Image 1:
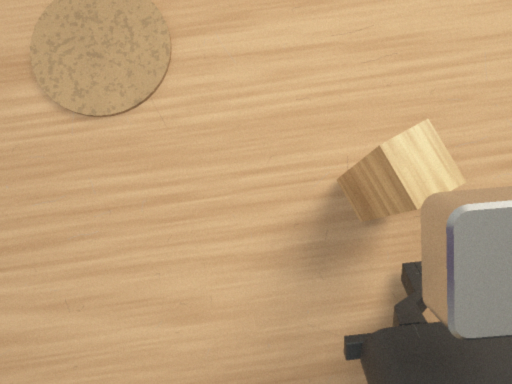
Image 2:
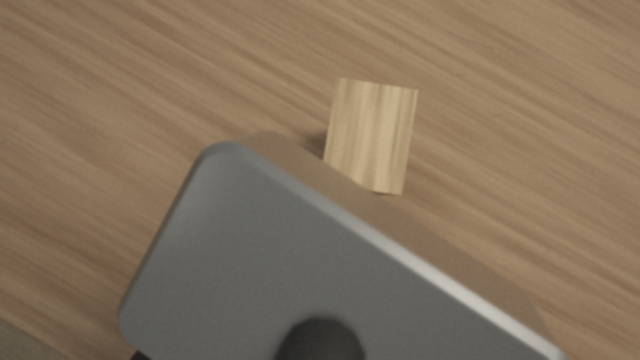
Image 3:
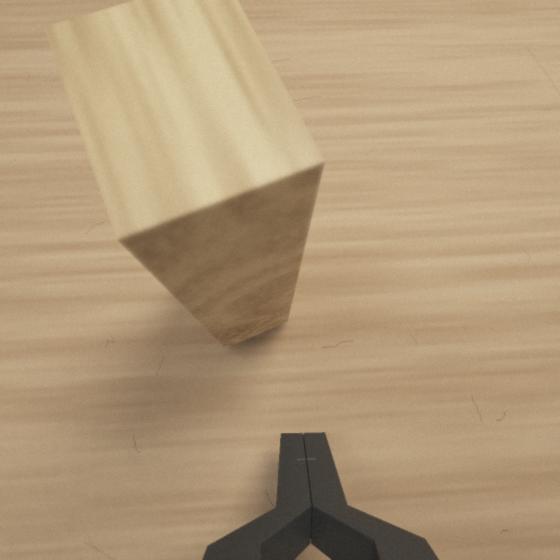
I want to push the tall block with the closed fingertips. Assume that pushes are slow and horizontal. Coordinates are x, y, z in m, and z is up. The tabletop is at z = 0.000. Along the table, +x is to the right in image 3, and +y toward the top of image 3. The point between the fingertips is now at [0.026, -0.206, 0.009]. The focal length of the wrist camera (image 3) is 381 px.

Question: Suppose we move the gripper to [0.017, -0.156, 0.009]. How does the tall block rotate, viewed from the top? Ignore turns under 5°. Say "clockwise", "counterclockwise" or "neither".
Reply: counterclockwise

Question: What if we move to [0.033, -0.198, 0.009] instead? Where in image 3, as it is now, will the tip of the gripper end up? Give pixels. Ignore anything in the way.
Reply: [322, 426]

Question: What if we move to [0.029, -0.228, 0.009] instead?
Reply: [313, 529]
